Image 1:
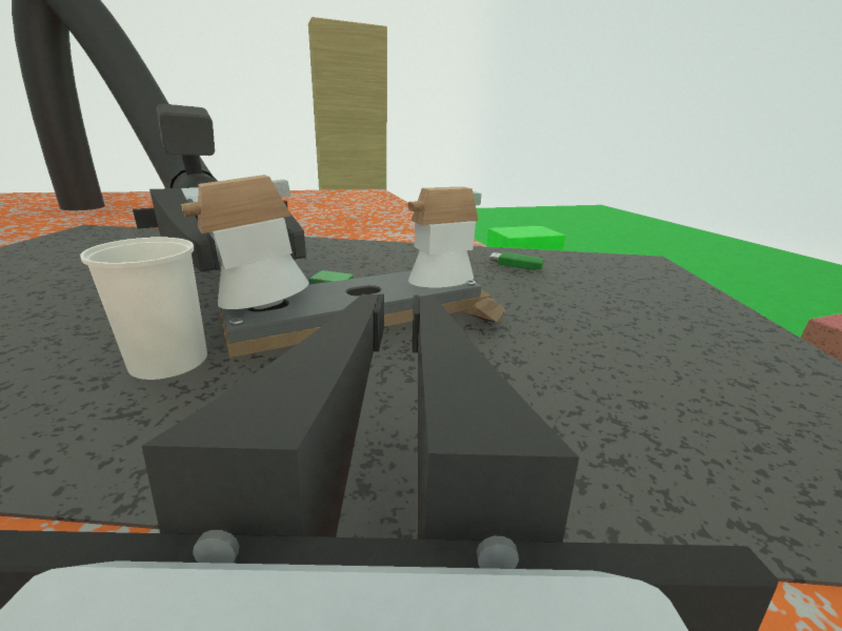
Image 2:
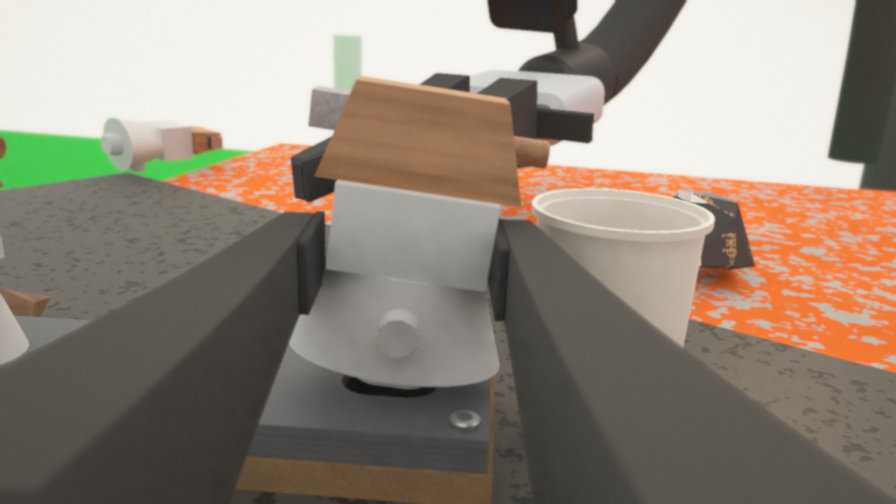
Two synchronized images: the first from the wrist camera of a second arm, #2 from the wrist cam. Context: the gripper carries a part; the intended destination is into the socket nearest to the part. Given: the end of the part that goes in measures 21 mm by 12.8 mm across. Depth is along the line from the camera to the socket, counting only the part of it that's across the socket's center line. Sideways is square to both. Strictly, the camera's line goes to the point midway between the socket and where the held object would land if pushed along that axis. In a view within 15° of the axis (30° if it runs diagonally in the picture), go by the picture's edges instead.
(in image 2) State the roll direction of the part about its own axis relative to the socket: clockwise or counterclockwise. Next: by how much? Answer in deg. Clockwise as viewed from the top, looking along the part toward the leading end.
counterclockwise, 5 deg
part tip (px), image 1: (268, 303)
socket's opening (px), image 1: (268, 305)
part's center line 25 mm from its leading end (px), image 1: (257, 263)
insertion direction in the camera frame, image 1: [-0.04, 0.91, 0.42]
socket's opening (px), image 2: (391, 380)
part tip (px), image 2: (391, 376)
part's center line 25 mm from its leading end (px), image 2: (405, 280)
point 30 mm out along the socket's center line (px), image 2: (393, 263)
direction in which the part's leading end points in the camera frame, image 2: [-0.16, 0.94, 0.31]
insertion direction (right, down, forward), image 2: [-0.04, 0.95, 0.30]
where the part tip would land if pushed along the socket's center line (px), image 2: (391, 380)
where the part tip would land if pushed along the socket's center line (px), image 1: (268, 305)
